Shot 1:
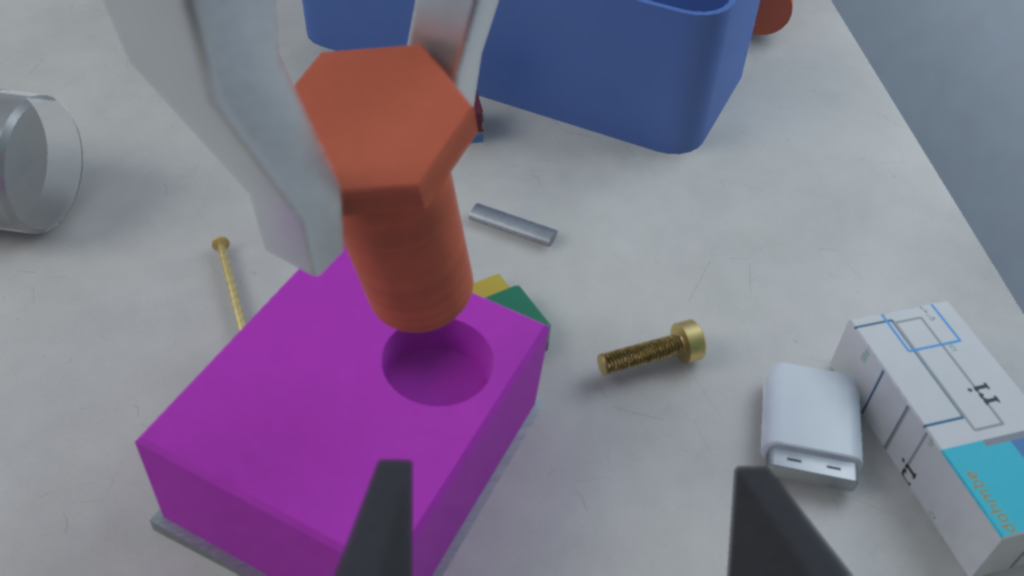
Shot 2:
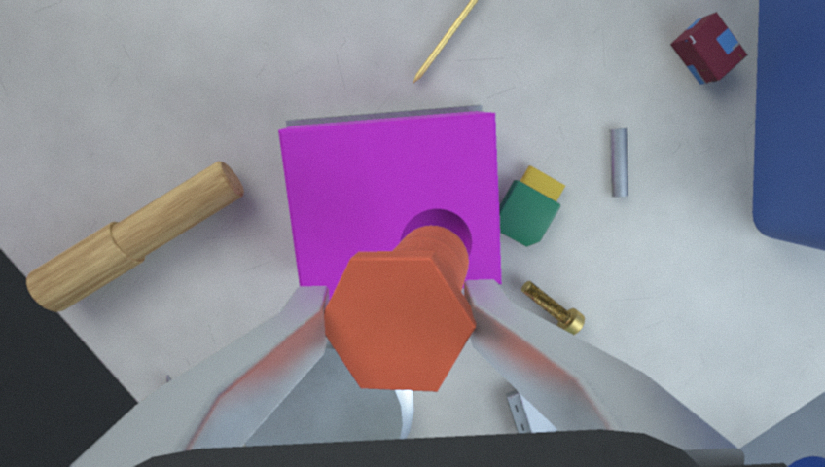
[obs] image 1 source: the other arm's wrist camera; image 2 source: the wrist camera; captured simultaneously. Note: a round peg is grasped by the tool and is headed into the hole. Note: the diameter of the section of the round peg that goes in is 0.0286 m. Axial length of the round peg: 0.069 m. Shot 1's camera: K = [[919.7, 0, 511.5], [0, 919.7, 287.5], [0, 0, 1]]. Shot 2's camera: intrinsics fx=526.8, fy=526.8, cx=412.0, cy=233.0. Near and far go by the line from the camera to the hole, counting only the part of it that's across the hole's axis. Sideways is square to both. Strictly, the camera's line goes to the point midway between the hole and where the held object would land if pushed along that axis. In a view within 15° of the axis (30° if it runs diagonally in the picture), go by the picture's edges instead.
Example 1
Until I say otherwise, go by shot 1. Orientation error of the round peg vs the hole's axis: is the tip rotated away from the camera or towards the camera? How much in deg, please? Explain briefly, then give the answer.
Tip at (420, 285)
50 mm back along its center line: (384, 170)
If it were straight, that would be at (424, 136)
The difference has a component of 29.8 px towards the camera
At about 2.9 px/mm, that's 29.8 / 2.9 = 10.3 mm
Its back end leans asin(10.3 / 50) = 12° that way, so its tip points away from the camera
So: 12° away
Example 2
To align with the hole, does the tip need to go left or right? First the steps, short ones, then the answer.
Tip at (420, 285), hole at (437, 359)
Gap along the axis ≈ 36.8 mm
Pushed straight in, it lands at (417, 368)
Its miss has a component of 20.0 px left
Scale that way ≈ 3.37 px/mm
Offset = 20.0 / 3.37 = 5.9 mm
So: Right
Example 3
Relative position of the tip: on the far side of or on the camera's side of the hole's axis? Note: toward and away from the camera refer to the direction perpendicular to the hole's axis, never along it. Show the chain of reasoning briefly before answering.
Shot 1: tip at (420, 285), hole at (437, 359)
Shot 2: tip at (432, 261), hole at (436, 244)
Let g be the gap along the axis, d the offset away from shot 1's camera, and s the offset to the right in shot 1
s ≈ -5.9 mm
In shot 1 it looks 19.6 mm out along the axis: 0.61 g + 0.79 d + 0.01 s = 19.6
In shot 2 it looks -4.2 mm across the axis (right is positive): 0.99 d + 0.13 s = -4.2
Solving: g = 36.7 mm, d = -3.5 mm
So: Camera's side
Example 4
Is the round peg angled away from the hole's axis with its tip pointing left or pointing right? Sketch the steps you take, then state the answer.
Tip at (420, 285)
50 mm back along its center line: (384, 170)
If it were straight, that would be at (424, 136)
The difference has a component of 37.8 px left
At about 4.52 px/mm, that's 37.8 / 4.52 = 8.4 mm
Its back end leans asin(8.4 / 50) = 10° that way, so its tip points right
So: Right
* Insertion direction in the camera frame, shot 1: [-0.09, 0.67, 0.74]
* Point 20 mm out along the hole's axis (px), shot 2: (442, 256)
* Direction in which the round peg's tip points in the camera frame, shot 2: [0.19, -0.20, 0.96]
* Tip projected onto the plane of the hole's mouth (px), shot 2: (423, 237)
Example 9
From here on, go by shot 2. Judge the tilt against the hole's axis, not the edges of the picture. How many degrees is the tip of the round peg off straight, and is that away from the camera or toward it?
8°, away from the camera
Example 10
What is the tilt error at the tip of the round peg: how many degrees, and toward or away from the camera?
8° away from the camera
